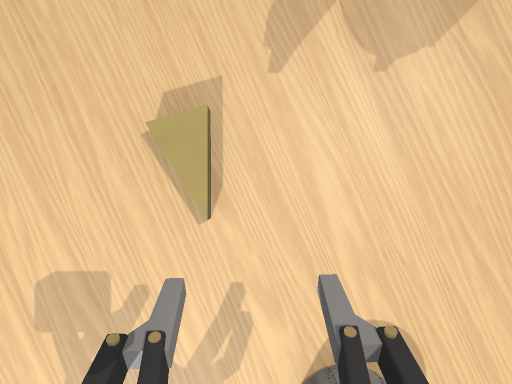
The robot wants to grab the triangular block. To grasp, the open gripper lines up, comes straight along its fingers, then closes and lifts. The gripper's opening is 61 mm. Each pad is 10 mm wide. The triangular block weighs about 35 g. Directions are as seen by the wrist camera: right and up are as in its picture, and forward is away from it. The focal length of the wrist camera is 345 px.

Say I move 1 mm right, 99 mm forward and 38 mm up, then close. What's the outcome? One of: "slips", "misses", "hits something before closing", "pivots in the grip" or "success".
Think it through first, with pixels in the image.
Open fingertips: [213, 198] and [294, 197]
Their height above the table: 9 mm
Way in: a finger hits the triangular block at [205, 217].
Answer: hits something before closing

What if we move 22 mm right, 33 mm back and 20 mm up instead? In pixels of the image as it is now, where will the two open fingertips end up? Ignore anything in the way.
[226, 255] and [392, 251]

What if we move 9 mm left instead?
[165, 286] and [298, 283]

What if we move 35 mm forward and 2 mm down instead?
[198, 272] and [306, 269]

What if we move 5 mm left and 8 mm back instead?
[169, 291] and [309, 287]
